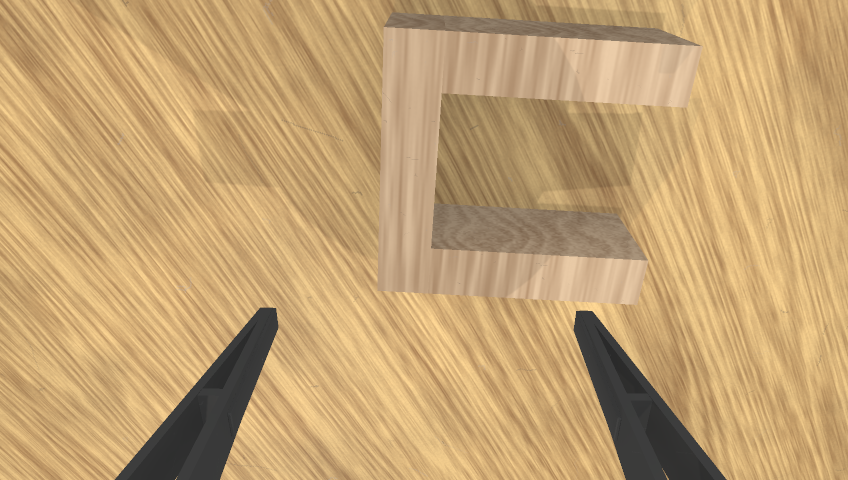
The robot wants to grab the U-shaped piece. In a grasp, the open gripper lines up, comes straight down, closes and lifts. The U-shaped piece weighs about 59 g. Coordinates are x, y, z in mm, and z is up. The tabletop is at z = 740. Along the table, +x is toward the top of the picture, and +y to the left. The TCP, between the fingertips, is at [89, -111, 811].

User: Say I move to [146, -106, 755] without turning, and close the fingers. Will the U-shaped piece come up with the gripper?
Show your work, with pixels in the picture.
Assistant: Open fingertips: [285, 22] and [535, 23]
Their height above the table: 15 mm
Way in: a finger hits the U-shaped piece at [549, 36].
Answer: No
